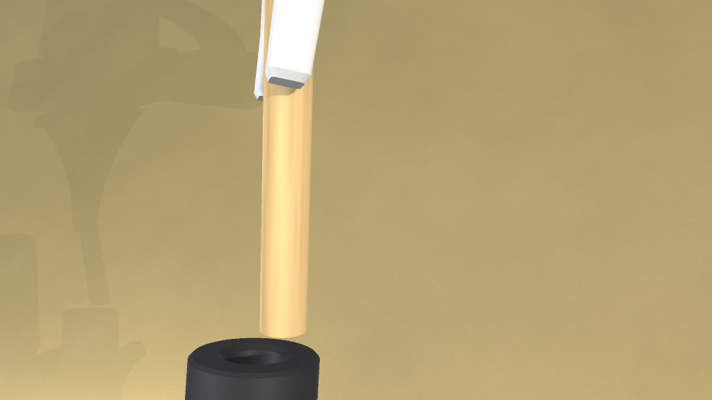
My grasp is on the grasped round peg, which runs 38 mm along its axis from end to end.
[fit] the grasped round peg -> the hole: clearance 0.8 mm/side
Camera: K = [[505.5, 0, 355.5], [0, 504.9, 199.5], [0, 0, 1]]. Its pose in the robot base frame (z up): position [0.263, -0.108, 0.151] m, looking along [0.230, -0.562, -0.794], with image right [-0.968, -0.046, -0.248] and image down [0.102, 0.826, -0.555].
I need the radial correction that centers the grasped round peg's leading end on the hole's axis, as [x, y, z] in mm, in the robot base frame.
[2.6, 0.5, 1.5]
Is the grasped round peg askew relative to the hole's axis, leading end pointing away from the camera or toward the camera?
away
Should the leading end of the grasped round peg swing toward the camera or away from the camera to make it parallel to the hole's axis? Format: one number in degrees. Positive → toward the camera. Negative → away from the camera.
7
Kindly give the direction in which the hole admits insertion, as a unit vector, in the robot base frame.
[0.15, 0.84, -0.52]
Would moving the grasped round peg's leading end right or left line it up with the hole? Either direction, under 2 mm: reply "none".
left
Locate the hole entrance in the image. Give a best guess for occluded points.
(255, 353)
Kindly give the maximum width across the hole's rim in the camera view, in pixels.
63 px
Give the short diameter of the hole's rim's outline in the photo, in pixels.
18 px
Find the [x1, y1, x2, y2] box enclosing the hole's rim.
[223, 345, 286, 362]
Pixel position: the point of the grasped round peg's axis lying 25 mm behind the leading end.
(287, 109)
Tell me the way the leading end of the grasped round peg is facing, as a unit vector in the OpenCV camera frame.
[-0.03, 0.99, 0.11]
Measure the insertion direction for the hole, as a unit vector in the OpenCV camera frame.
[-0.06, 1.00, -0.02]
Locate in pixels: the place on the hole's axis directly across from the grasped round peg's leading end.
(257, 329)
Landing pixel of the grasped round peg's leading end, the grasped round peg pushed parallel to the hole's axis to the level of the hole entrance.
(281, 352)
